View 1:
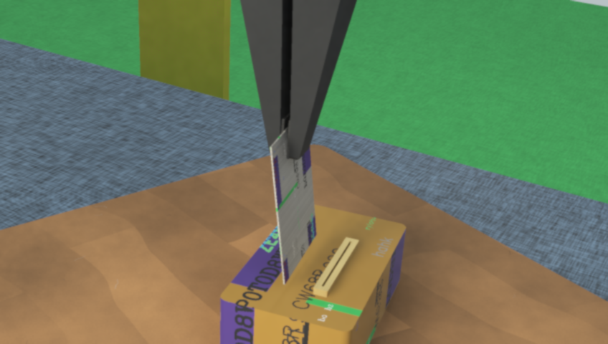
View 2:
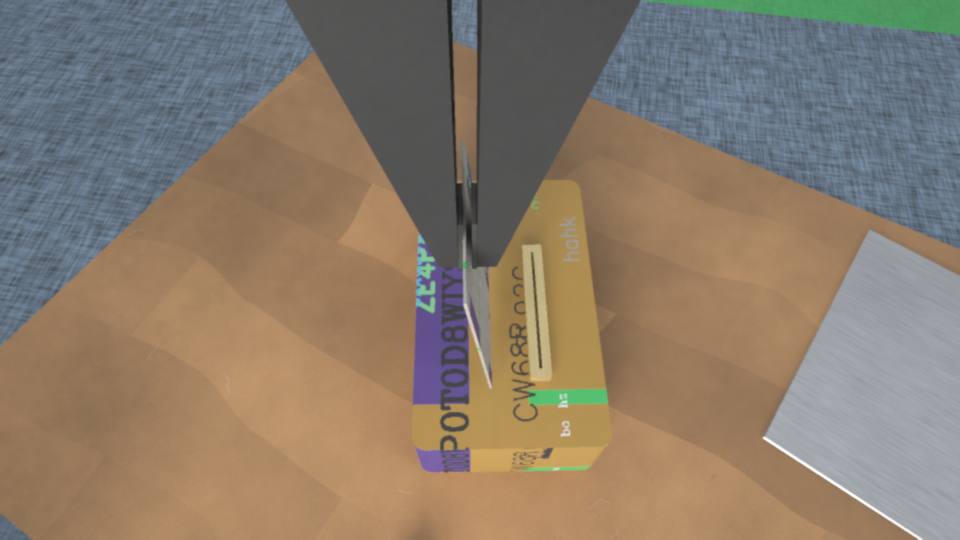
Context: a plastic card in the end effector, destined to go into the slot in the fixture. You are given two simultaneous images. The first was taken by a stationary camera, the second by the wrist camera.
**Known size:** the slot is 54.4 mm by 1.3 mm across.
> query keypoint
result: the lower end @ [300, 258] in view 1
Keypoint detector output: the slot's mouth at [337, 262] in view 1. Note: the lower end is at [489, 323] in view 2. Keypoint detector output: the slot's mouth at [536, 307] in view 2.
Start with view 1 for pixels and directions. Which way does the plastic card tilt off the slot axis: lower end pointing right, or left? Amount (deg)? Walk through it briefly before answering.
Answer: Lower end at [300, 258]
50 mm back along its center line: [294, 183]
If it were straight, that would be at [305, 182]
The difference has a component of 11.1 px left
At about 1.79 px/mm, that's 11.1 / 1.79 = 6.2 mm
Its top leans asin(6.2 / 50) = 7° that way, so its lower end points right
Answer: 7° right
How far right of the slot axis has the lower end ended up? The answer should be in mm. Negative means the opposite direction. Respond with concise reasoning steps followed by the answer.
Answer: Lower end at [300, 258], slot at [337, 262]
Gap along the axis ≈ 2.1 mm
Pushed straight in, it lands at [300, 261]
Its miss has a component of 36.8 px left
Scale that way ≈ 1.7 px/mm
Offset = 36.8 / 1.7 = 21.6 mm
Answer: -21.6
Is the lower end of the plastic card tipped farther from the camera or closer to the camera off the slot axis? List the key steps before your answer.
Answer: Lower end at [300, 258]
50 mm back along its center line: [294, 183]
If it were straight, that would be at [305, 182]
The difference has a component of 1.4 px closer to the camera
At about 0.8 px/mm, that's 1.4 / 0.8 = 1.7 mm
Its top leans asin(1.7 / 50) = 2° that way, so its lower end points farther from the camera
Answer: Farther
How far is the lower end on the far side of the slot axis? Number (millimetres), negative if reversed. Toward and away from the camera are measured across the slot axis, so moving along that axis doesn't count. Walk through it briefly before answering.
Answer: View 1: lower end at [300, 258], slot at [337, 262]
View 2: lower end at [489, 323], slot at [536, 307]
Let g be the gap along the axis, d the offset away from view 1's camera, and s the offset to the right in view 1
s ≈ -21.6 mm
In view 1 it looks 0.4 mm out along the axis: 0.85 g + 0.53 d + 0.01 s = 0.4
In view 2 it looks -17.5 mm across the axis (right is positive): -0.51 d + 0.86 s = -17.5
Solving: g = 2.0 mm, d = -2.1 mm
Answer: -2.1
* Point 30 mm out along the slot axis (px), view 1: [341, 218]
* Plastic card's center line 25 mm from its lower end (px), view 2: [483, 299]
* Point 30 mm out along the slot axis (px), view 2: [543, 271]
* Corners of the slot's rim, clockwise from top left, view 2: [530, 253], [533, 253], [542, 365], [539, 365]
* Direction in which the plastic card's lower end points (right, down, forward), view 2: [0.09, 0.44, 0.89]
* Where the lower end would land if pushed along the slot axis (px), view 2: [488, 325]
